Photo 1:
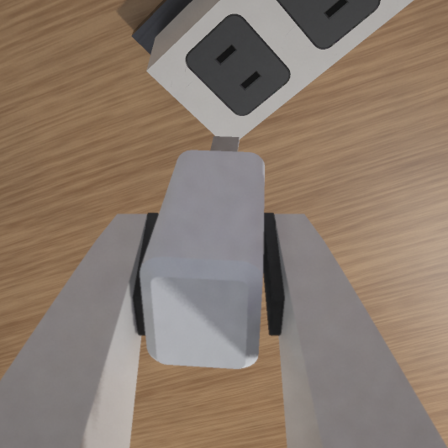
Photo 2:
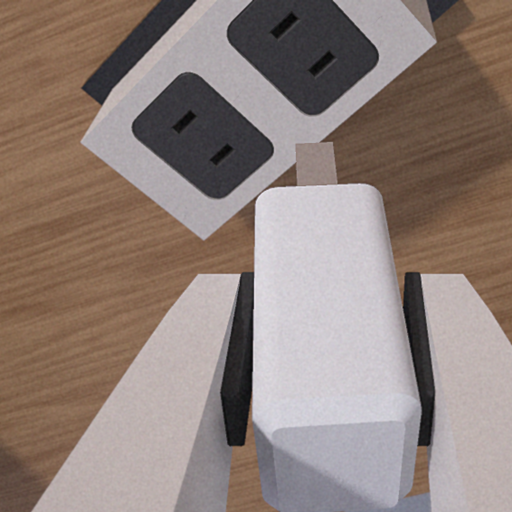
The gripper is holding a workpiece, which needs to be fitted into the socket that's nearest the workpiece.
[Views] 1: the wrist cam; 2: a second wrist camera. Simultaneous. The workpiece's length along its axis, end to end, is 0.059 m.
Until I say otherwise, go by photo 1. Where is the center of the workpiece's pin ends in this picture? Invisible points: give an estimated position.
(226,162)
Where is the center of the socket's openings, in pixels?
(238,68)
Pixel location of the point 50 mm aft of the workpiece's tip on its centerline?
(205,289)
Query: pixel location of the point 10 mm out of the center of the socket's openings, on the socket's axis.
(239,80)
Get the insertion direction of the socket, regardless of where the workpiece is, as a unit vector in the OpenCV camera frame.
[0.00, -0.61, 0.79]
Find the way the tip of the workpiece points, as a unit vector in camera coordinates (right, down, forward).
[0.08, -0.52, 0.85]
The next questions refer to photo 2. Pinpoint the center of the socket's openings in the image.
(303,46)
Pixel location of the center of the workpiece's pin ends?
(314,175)
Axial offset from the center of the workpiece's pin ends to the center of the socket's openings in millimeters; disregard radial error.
61.1 mm
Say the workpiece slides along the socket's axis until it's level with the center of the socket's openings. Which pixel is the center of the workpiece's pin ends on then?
(324,48)
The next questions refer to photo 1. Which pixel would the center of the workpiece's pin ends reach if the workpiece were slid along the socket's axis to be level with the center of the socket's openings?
(224,66)
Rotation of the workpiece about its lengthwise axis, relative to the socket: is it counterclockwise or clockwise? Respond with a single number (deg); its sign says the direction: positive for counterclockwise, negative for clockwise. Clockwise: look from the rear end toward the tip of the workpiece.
-43
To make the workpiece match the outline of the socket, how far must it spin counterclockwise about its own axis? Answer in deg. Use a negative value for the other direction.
43
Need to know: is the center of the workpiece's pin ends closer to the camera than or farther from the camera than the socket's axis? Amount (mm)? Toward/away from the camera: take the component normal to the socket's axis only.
Closer, 0.7 mm
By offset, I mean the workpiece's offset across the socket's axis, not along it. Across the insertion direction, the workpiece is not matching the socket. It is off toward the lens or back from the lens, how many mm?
Toward the lens, 0.7 mm.
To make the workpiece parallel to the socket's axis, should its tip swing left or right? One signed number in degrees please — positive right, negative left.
-4
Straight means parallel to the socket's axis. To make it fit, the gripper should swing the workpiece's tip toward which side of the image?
Left
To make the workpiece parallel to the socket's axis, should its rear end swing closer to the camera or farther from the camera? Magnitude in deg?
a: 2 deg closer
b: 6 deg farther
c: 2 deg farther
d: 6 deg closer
b
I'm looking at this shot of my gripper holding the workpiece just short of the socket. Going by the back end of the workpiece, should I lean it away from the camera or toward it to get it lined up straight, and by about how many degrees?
Away from the camera, 6°
